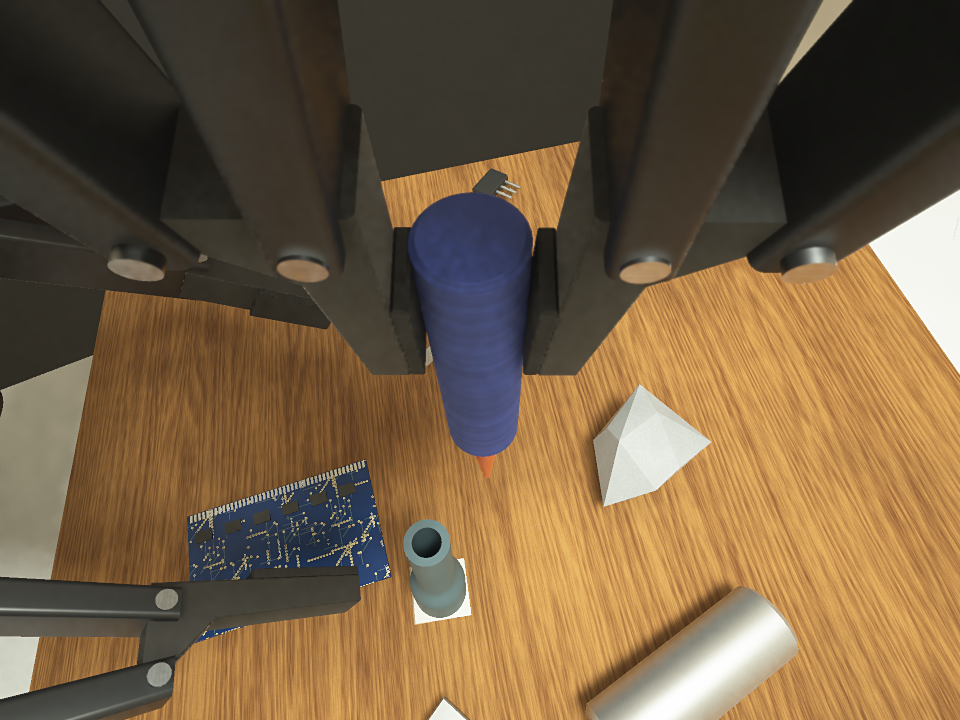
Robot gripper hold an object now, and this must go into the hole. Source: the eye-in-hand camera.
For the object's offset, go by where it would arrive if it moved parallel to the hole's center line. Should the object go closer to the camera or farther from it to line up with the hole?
Closer
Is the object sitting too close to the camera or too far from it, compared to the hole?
Too far
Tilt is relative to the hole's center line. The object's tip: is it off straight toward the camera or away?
Away, by 5°.
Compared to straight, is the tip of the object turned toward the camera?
No
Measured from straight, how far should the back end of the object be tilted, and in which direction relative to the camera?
5°, away from the camera
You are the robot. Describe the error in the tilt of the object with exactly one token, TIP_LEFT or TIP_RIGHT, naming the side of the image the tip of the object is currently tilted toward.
TIP_RIGHT
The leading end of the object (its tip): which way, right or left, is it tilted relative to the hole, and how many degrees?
Right, 2°
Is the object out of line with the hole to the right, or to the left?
right
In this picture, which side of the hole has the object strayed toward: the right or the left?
It has strayed toward the right.
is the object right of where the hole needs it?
yes
